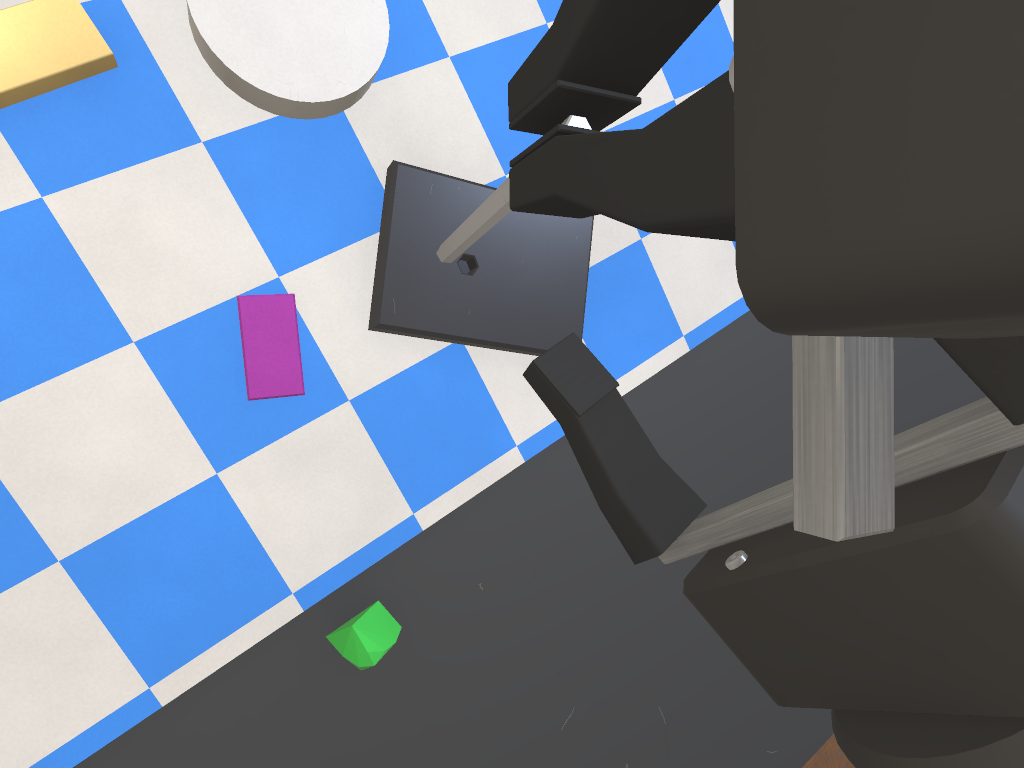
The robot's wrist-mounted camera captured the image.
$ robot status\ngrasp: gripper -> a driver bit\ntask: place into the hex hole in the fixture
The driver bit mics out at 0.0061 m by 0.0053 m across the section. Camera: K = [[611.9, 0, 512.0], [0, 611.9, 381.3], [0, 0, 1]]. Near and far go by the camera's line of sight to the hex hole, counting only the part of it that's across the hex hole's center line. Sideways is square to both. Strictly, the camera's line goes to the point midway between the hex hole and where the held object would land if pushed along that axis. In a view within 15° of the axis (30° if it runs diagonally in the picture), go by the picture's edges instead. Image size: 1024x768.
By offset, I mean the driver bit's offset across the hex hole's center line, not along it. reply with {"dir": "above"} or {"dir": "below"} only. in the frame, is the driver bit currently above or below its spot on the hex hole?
{"dir": "above"}
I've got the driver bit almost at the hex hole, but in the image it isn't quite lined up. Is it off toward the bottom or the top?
top
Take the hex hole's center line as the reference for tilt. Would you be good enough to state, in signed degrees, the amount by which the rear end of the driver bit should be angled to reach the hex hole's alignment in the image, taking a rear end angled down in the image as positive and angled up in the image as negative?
+4.2°
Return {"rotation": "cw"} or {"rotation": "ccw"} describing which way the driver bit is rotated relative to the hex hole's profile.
{"rotation": "ccw"}
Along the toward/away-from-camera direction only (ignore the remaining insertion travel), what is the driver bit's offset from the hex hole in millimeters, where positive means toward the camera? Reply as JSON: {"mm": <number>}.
{"mm": 8.4}
